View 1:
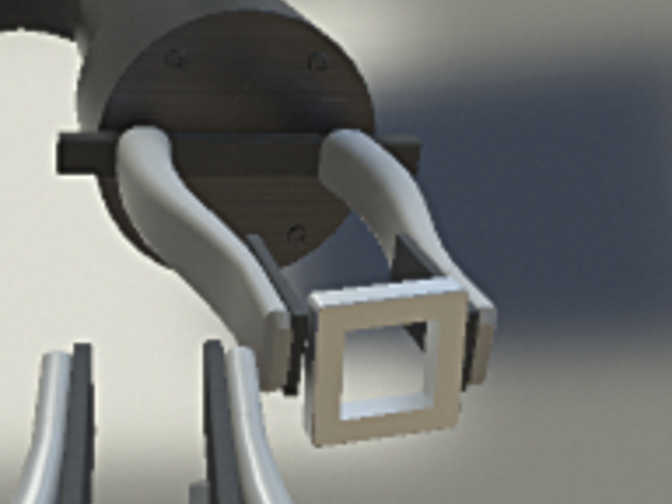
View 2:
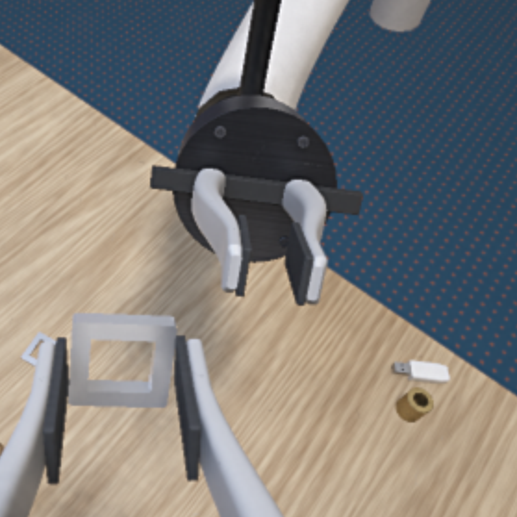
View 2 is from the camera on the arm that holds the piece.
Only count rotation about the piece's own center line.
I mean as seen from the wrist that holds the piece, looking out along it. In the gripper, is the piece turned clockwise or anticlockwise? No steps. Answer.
Clockwise

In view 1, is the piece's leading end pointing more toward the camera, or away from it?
Toward
